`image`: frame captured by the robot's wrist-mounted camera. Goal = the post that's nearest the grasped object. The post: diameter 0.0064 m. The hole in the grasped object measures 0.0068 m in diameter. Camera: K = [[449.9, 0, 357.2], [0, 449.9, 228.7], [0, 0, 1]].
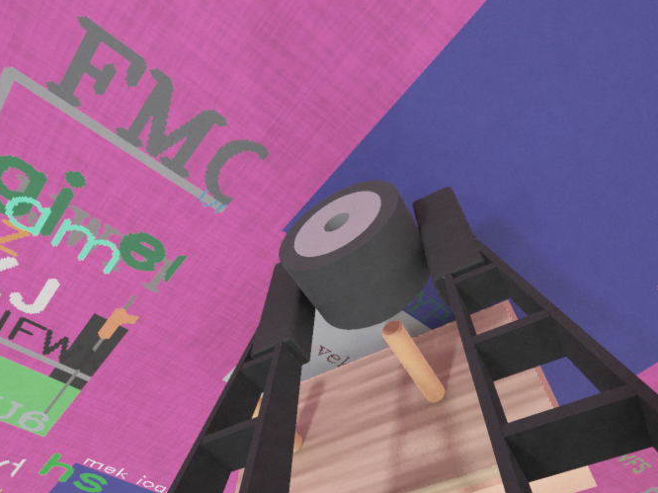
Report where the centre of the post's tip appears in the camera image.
(390, 328)
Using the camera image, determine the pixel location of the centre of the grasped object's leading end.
(375, 281)
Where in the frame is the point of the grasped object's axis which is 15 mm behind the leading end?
(347, 238)
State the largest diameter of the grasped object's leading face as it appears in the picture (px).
126
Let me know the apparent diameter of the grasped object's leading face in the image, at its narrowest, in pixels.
72
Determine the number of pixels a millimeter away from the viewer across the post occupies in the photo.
2.4
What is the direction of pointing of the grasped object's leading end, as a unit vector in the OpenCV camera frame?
[0.47, 0.75, 0.47]
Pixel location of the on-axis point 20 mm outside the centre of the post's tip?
(356, 277)
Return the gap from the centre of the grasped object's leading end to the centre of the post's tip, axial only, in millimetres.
17.3
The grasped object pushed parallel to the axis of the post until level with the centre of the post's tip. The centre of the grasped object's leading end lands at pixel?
(404, 325)
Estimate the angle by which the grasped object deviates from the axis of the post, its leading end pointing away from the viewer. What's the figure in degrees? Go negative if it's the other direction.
0
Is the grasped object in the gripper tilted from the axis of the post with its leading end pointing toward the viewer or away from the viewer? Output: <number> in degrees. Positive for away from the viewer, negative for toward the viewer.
0
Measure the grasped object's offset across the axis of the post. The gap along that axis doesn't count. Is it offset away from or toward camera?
Toward
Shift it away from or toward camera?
Away
